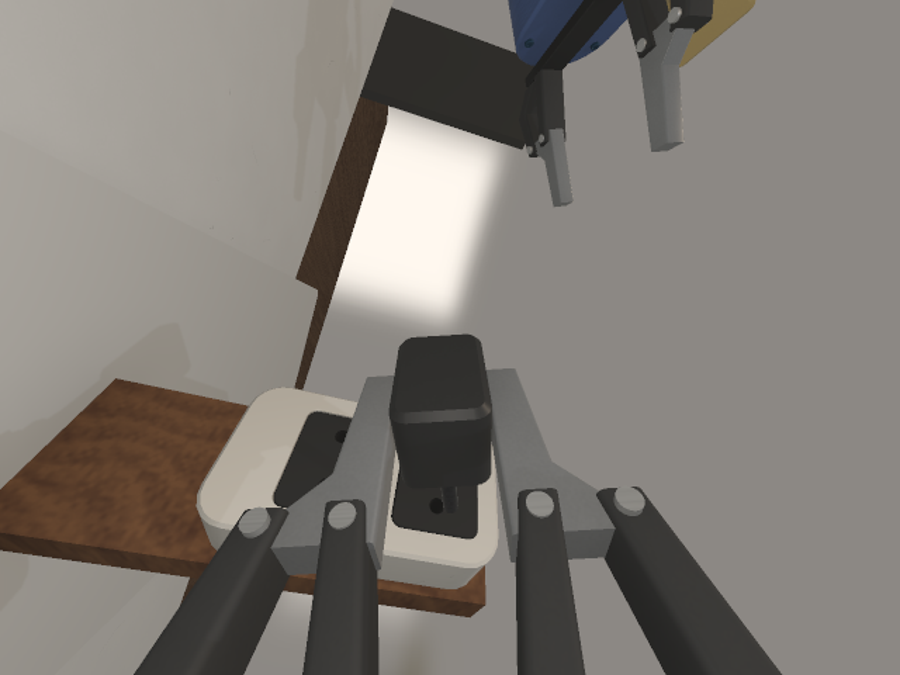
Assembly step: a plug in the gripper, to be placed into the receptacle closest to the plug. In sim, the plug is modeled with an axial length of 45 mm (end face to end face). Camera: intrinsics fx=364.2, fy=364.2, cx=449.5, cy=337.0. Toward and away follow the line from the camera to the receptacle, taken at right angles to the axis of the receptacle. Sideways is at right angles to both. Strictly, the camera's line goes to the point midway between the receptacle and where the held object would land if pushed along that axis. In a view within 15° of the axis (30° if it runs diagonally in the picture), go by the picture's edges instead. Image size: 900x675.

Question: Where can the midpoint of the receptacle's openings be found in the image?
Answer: (438, 479)
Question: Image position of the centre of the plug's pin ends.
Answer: (449, 479)
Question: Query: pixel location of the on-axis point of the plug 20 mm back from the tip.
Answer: (445, 435)
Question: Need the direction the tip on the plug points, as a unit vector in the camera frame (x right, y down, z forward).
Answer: [0.06, 0.83, 0.55]
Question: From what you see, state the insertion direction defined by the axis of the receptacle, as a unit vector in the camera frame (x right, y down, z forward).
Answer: [-0.27, 0.73, 0.63]
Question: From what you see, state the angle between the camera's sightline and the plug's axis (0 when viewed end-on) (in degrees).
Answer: 35
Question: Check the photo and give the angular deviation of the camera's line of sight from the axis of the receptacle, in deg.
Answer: 31
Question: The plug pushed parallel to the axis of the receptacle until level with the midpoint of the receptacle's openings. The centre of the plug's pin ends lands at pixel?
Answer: (436, 502)
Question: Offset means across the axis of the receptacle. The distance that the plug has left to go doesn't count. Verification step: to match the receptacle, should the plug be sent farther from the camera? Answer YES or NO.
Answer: YES
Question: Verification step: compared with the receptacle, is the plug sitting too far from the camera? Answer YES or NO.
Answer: NO
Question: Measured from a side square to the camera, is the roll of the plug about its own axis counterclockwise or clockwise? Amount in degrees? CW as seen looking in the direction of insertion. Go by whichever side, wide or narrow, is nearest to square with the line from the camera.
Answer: 3° clockwise
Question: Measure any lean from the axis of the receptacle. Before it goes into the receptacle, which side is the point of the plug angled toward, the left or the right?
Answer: It's angled toward the right.
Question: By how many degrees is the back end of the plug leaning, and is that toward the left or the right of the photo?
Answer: 20°, toward the left.
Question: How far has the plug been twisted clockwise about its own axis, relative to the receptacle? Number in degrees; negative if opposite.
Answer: -4
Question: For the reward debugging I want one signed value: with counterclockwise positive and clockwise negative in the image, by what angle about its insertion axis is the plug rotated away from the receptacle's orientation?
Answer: 4°
